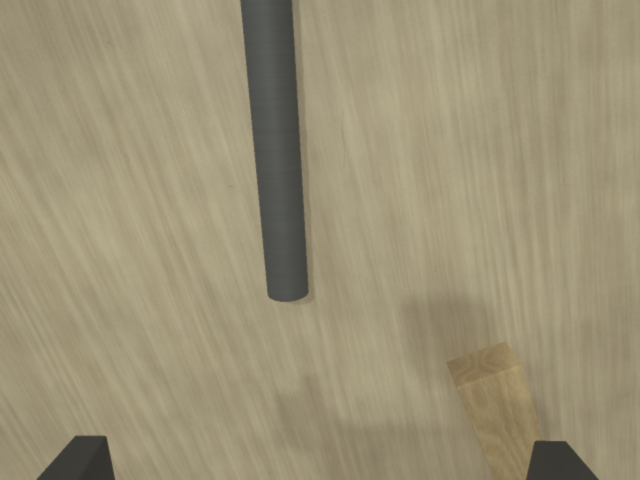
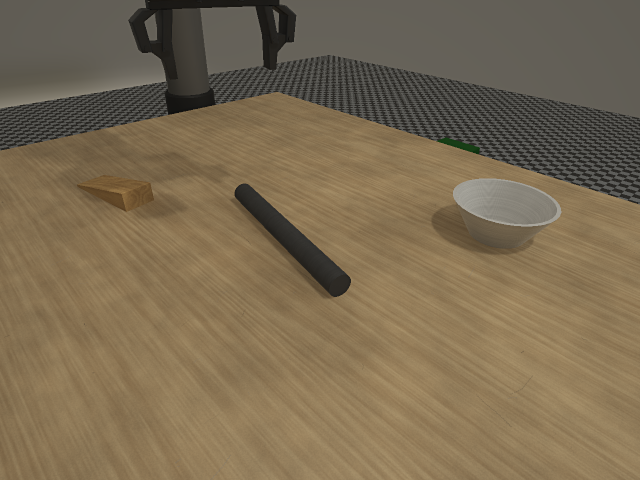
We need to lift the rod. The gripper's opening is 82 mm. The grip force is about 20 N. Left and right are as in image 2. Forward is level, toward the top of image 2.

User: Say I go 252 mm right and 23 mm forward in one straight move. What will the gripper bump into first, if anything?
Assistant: Nothing
